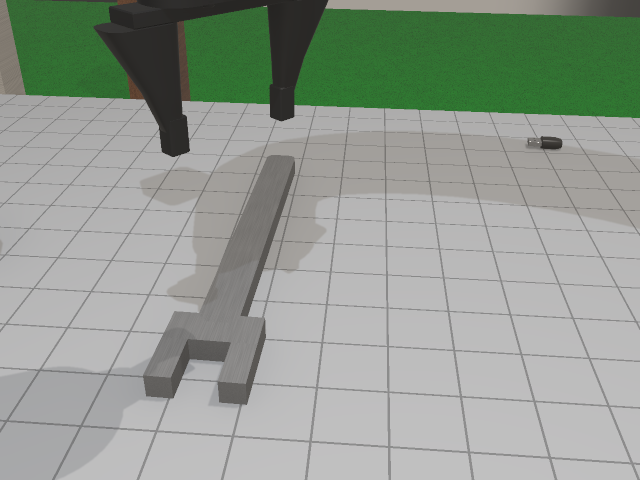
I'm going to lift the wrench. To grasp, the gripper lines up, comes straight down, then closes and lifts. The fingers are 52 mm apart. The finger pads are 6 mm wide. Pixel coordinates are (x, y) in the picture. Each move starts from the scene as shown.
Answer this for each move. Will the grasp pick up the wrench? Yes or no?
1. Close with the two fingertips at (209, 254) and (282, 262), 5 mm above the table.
Yes
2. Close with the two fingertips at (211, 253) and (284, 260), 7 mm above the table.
Yes
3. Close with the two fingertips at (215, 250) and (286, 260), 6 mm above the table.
Yes
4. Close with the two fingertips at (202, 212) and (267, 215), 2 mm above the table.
No
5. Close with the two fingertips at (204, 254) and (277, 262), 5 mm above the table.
Yes
